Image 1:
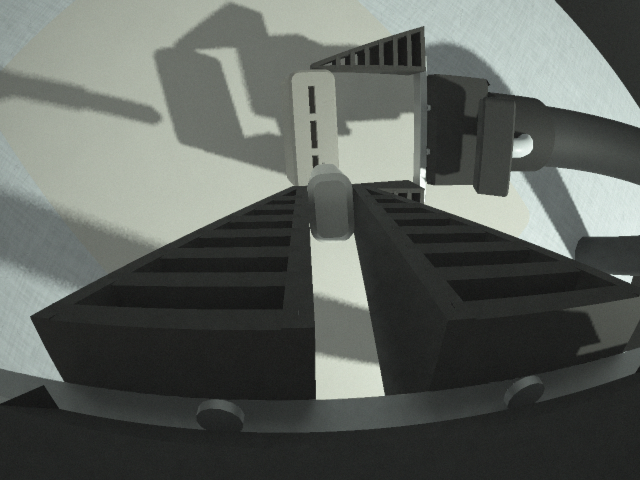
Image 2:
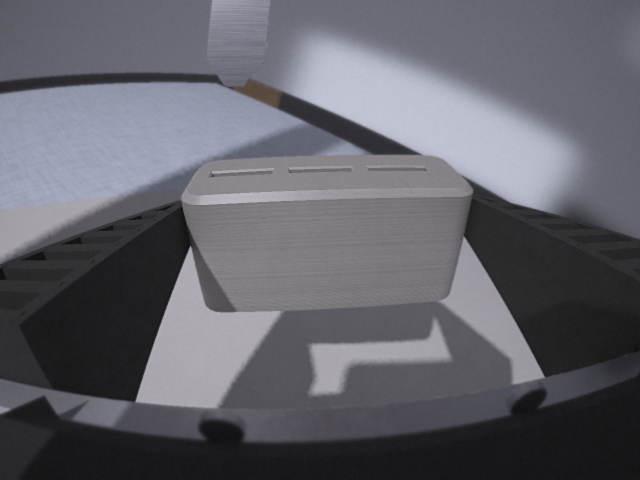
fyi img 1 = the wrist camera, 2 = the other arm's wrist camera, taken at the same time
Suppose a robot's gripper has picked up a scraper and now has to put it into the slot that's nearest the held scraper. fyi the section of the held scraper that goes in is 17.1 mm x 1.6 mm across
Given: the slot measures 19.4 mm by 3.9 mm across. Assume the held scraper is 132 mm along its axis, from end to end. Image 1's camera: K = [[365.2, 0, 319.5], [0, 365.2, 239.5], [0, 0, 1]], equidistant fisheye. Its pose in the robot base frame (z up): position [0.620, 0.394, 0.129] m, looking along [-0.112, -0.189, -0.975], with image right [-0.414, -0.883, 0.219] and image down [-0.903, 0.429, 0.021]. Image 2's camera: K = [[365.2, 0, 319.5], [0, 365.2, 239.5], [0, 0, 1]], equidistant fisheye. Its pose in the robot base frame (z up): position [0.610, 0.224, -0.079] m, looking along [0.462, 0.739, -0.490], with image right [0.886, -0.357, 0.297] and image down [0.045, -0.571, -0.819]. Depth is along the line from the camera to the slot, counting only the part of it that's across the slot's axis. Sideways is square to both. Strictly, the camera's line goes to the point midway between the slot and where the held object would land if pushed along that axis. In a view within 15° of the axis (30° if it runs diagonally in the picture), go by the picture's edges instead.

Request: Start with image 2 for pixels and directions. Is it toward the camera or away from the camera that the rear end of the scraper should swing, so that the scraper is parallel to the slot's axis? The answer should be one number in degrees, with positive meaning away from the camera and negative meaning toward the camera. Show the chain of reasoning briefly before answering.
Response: If it were straight, the scraper would be seen about 83° from end-on
It's seen about 95° from end-on
Its rear end leans 95 - 83 = 12° away from the camera, so its tip points toward the camera
=> -12
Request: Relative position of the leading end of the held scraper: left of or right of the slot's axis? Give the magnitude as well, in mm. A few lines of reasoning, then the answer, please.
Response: Tip at (233, 86), slot at (241, 172)
Gap along the axis ≈ 26.9 mm
Pushed straight in, it lands at (240, 171)
Its miss has a component of 0.7 px left
Scale that way ≈ 3.19 px/mm
Offset = 0.7 / 3.19 = 0.2 mm
=> left, 0.2 mm
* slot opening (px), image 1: (315, 168)
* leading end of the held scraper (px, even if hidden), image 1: (324, 175)
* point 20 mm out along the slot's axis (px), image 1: (322, 173)
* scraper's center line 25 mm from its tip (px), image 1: (324, 178)
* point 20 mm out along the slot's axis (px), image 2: (236, 109)
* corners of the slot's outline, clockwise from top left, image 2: (212, 172), (272, 168), (272, 173), (210, 176)
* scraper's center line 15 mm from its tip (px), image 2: (237, 37)
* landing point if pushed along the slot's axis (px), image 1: (314, 169)
